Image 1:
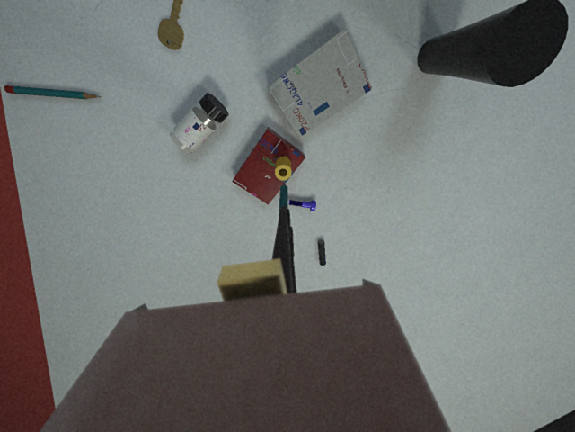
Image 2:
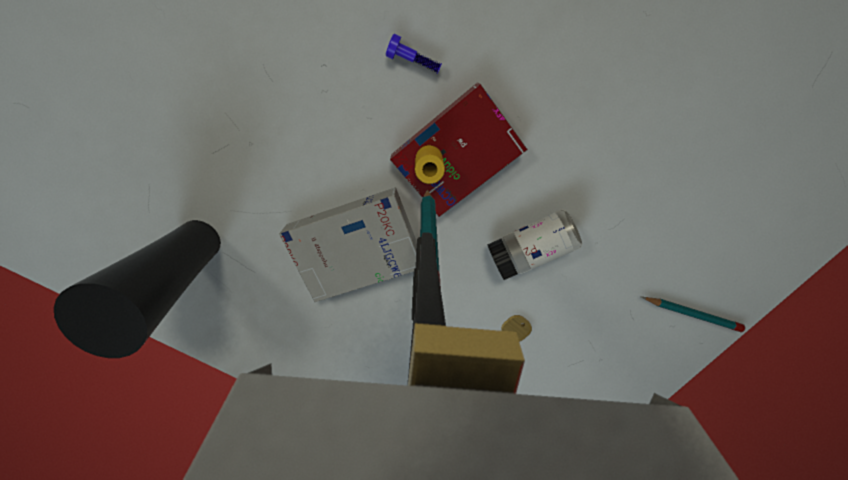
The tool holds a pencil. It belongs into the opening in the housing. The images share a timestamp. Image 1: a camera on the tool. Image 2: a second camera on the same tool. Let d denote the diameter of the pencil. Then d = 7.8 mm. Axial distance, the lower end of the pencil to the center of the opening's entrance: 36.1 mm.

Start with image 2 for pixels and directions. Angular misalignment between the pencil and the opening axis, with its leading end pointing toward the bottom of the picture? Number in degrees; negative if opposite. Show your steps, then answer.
Leading end at (427, 190)
50 mm back along its center line: (428, 227)
If it were straight, that would be at (429, 222)
The difference has a component of 4.9 px toward the bottom of the picture
At about 2.03 px/mm, that's 4.9 / 2.03 = 2.4 mm
Its rear end leans asin(2.4 / 50) = 3° that way, so its leading end points toward the top of the picture
So: -3
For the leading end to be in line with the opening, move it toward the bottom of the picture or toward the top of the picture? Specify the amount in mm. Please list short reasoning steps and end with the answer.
Leading end at (427, 190), opening at (429, 169)
Gap along the axis ≈ 36.1 mm
Pushed straight in, it lands at (426, 174)
Its miss has a component of 4.9 px toward the bottom of the picture
Scale that way ≈ 1.53 px/mm
Offset = 4.9 / 1.53 = 3.2 mm
So: Up, 3.2 mm
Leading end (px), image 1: (284, 182)
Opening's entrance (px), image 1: (283, 172)
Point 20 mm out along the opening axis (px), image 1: (283, 179)
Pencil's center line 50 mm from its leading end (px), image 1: (283, 203)
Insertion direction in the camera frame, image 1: [-0.01, -0.48, 0.88]
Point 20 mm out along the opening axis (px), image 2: (430, 177)
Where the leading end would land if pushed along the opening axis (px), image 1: (284, 169)
